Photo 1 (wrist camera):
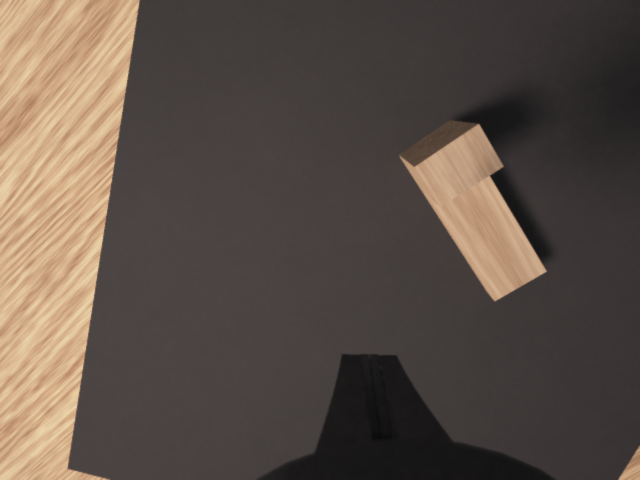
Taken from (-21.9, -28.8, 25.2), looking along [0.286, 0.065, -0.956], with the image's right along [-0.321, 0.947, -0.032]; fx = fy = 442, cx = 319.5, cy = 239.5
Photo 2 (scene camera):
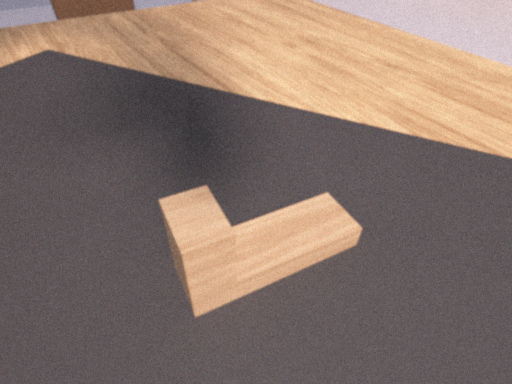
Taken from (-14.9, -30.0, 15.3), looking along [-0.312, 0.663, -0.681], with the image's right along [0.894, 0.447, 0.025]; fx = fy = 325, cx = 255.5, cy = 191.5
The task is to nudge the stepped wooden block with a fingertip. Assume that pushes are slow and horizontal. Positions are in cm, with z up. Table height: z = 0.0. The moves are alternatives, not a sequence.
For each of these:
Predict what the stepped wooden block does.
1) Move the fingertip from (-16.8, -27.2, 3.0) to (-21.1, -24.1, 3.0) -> It slides, and turns clockwise by about 15° (seen from above).
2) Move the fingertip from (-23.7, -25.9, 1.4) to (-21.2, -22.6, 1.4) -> It slides along with almost no turn.
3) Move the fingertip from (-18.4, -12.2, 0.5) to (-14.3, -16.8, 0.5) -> It slides, and turns clockwise by about 30° (seen from above).
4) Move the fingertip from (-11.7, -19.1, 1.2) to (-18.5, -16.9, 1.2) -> It slides, and turns counterclockwise by about 35° (seen from above).
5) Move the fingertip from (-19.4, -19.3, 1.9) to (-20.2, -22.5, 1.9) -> It slides along with almost no turn.
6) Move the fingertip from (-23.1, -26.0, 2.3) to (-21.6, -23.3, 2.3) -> It slides along with almost no turn.
